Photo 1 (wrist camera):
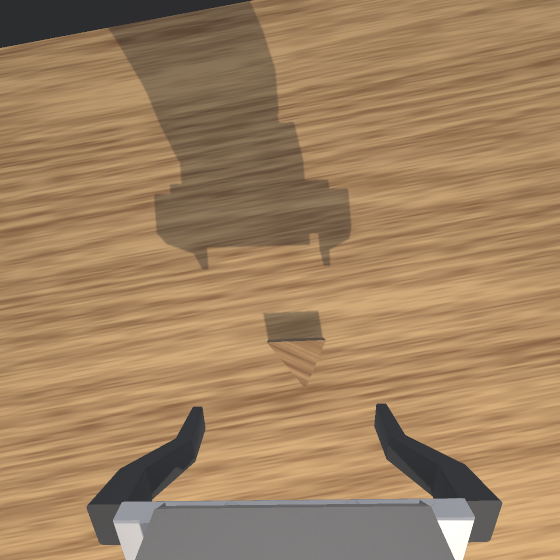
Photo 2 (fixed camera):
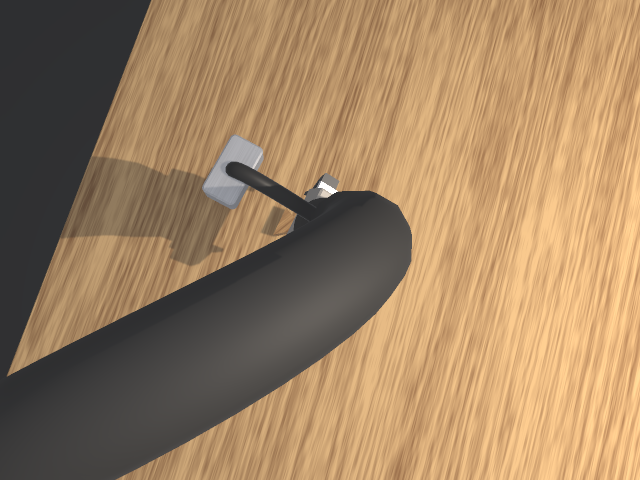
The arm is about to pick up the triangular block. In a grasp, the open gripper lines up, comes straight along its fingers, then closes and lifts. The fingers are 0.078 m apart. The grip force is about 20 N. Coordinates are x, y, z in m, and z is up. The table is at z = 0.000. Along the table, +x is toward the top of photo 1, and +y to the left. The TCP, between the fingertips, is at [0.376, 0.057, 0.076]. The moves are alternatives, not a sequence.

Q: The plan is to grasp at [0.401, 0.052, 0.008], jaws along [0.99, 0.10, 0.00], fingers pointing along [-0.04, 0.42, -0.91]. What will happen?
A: It's held firmly, and lifts cleanly.

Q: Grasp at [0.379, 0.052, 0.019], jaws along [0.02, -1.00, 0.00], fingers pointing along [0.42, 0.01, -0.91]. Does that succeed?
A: No.
